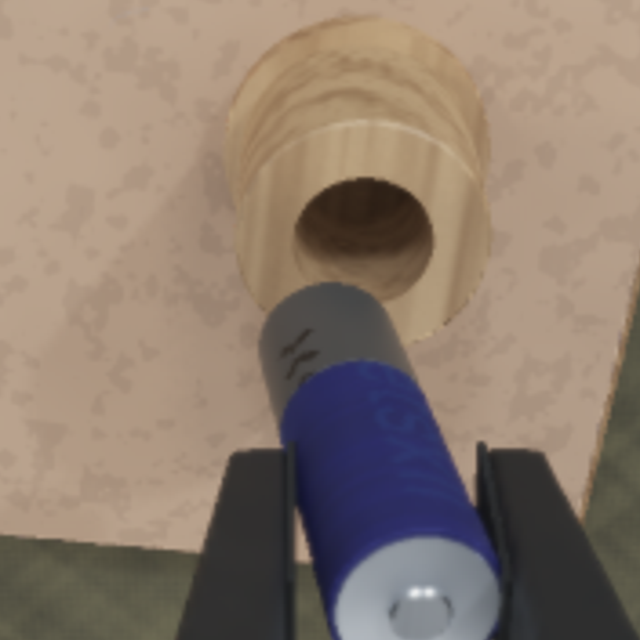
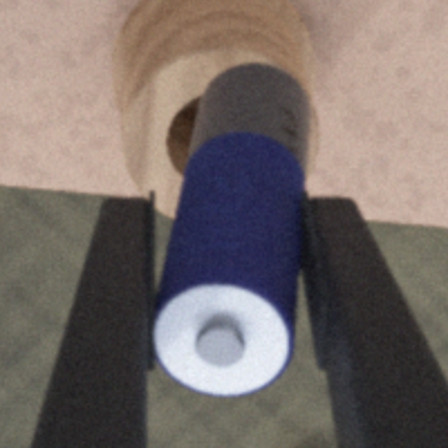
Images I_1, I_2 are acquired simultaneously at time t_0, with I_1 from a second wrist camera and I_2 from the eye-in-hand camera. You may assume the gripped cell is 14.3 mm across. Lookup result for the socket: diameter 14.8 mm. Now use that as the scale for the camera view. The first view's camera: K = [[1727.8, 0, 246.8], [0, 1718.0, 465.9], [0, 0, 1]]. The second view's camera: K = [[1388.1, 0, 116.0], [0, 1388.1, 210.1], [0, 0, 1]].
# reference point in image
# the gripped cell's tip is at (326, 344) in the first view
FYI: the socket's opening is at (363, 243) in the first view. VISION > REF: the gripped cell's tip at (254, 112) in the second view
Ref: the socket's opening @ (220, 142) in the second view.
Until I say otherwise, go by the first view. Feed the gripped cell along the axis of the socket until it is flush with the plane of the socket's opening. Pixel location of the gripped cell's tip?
(325, 309)
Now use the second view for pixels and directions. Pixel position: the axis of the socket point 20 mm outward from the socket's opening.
(227, 208)
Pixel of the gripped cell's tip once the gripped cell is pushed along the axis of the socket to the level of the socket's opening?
(250, 88)
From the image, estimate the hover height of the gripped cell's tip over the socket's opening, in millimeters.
8.1 mm
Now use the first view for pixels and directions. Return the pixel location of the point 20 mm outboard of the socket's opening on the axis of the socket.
(369, 332)
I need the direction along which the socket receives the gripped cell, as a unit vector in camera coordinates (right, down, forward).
[0.03, -0.53, 0.84]
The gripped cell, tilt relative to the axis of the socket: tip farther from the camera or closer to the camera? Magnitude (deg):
Farther, 3°
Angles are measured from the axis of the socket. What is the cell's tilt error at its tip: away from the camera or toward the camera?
The tip is off by 3° away from the camera.
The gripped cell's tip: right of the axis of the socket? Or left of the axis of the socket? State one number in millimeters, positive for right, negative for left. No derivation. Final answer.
-4.3
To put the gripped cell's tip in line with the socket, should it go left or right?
Right
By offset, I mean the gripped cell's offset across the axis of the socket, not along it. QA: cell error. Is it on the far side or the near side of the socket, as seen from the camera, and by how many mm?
Far side, 7.5 mm
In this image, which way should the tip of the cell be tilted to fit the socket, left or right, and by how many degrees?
Right, 8 degrees
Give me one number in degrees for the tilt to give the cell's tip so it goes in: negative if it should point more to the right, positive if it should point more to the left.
-8°
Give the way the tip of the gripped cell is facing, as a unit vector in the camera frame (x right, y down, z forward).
[-0.10, -0.48, 0.87]
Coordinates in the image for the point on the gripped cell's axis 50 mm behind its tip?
(418, 609)
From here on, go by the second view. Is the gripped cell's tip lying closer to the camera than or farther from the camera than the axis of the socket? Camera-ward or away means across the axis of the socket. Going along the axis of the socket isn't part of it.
Closer
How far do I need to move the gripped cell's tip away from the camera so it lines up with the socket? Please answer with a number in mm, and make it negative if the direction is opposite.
7.1
